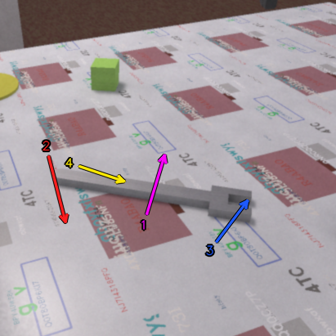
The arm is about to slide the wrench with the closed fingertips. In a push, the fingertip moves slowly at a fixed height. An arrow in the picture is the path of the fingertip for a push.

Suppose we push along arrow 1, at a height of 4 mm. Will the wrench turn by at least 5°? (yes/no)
yes
